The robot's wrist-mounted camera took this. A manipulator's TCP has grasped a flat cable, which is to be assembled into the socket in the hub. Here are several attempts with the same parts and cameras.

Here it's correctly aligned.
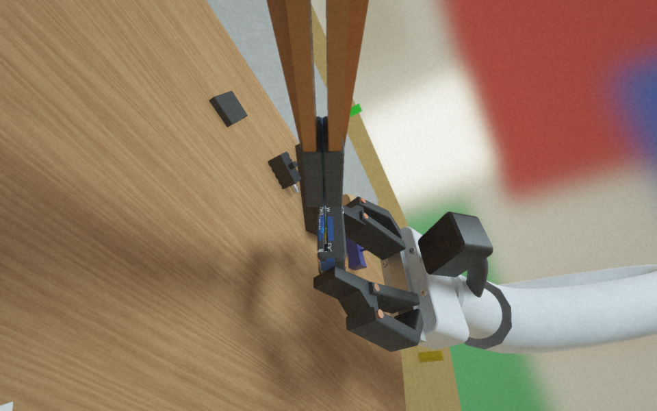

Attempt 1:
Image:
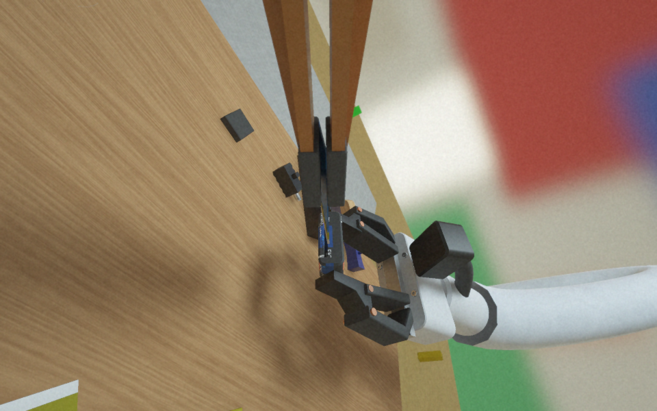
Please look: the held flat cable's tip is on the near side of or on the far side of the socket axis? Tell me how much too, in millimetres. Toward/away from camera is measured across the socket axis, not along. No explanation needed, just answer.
Near side, 8.1 mm
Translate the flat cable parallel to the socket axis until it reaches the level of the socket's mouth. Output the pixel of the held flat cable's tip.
(325, 250)

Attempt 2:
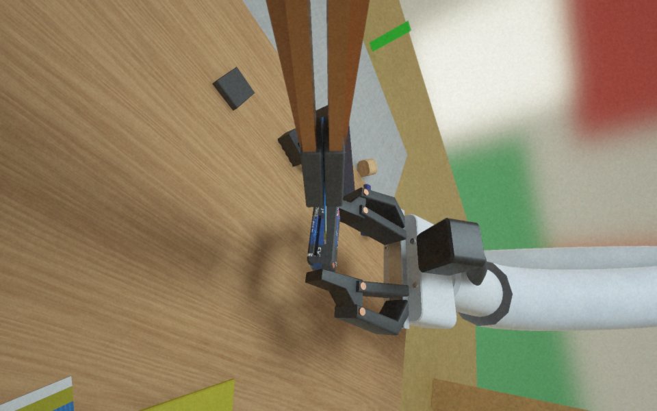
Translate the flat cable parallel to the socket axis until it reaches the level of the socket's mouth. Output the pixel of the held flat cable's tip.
(327, 234)

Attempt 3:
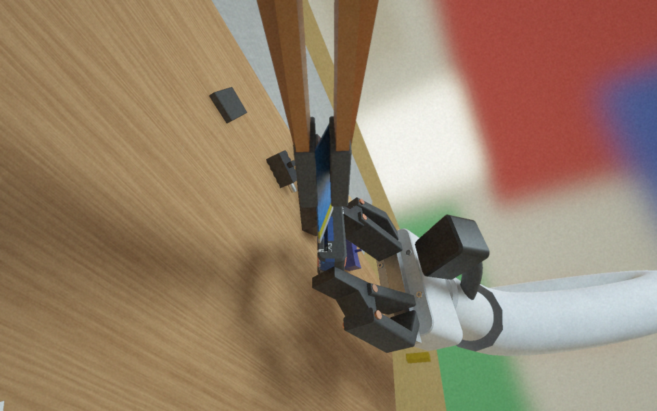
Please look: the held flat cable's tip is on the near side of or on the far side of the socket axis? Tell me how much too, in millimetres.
Far side, 0.2 mm
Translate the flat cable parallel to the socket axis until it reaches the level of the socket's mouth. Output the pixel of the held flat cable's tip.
(326, 231)
